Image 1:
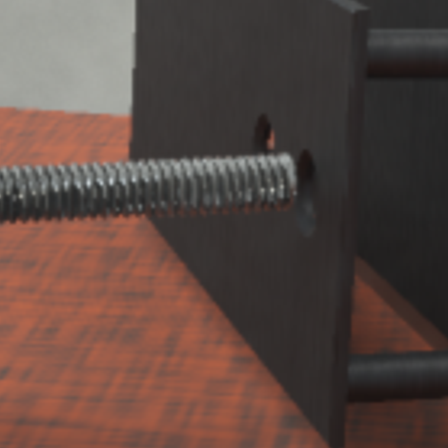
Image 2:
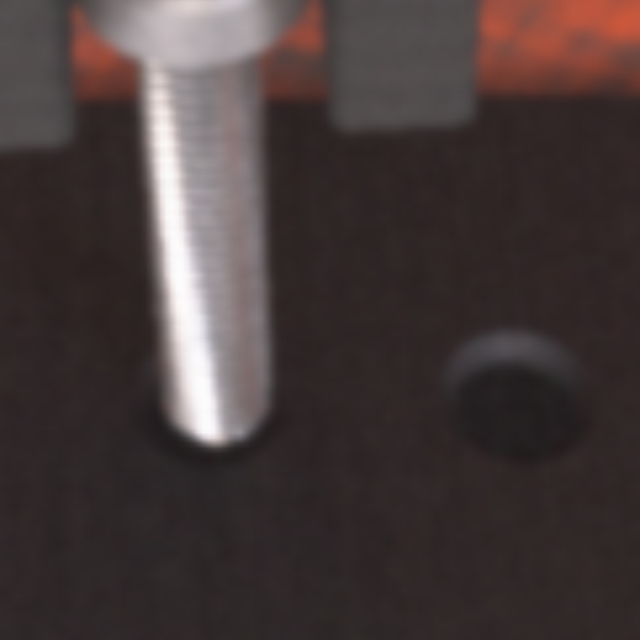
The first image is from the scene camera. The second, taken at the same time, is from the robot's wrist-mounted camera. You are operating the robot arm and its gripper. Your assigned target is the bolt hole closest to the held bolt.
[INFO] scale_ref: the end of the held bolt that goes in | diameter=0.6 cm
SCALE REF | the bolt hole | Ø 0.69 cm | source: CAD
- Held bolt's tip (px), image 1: (288, 182)
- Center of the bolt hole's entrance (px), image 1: (305, 192)
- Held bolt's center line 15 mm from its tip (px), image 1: (150, 188)
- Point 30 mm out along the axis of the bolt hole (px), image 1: (18, 199)
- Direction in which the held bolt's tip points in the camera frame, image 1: [0.92, -0.01, 0.40]
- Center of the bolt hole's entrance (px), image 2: (209, 400)
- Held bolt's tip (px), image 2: (216, 399)
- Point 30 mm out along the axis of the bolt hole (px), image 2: (232, 55)
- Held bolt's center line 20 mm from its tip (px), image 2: (204, 177)
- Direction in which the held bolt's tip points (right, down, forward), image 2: [0.05, 0.60, 0.80]
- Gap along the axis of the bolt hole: 1.8 mm
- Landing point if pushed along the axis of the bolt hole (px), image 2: (215, 417)
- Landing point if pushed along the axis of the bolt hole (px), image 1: (305, 181)
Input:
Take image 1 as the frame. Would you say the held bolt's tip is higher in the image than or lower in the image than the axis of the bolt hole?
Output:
Higher
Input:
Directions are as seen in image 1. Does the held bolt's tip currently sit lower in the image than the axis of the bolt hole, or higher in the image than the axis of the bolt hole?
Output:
Higher
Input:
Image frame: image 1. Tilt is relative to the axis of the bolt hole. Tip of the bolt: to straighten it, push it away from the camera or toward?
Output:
Toward
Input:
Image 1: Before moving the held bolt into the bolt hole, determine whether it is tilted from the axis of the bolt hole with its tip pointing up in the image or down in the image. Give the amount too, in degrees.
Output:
1° up
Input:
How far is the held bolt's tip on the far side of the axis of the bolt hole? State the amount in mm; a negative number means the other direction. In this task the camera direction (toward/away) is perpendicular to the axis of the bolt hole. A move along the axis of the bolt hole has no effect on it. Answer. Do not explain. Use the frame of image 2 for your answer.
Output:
-1.1
